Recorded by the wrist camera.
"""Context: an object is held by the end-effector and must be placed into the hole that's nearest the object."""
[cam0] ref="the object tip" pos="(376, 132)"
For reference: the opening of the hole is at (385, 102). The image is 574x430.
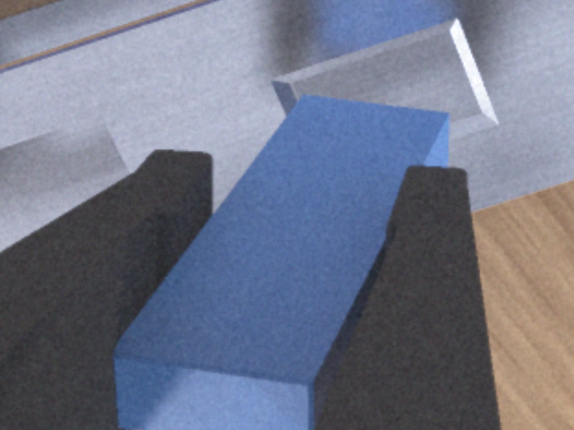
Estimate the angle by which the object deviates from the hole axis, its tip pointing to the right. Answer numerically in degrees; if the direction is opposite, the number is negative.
8.1
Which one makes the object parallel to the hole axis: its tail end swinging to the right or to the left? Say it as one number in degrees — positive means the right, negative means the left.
8.1
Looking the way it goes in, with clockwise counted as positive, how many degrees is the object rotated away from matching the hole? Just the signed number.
+22.7
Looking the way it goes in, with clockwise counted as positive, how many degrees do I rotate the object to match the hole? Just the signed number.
-22.7
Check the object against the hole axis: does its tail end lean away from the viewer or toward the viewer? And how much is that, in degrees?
away, 6.7 degrees
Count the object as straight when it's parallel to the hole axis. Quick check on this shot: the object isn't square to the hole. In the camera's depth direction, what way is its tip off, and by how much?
Toward the camera, 6.7°
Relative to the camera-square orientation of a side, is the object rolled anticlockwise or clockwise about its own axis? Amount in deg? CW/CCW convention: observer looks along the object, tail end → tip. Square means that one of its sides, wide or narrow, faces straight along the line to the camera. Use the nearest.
anticlockwise, 26.3 degrees
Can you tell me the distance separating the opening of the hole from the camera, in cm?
18.5 cm
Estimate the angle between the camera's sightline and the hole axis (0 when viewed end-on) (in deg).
24.2 degrees
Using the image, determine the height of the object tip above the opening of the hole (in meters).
0.0093 m
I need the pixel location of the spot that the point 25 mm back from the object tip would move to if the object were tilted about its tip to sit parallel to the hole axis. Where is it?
(348, 227)
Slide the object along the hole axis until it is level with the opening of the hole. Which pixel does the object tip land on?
(384, 103)
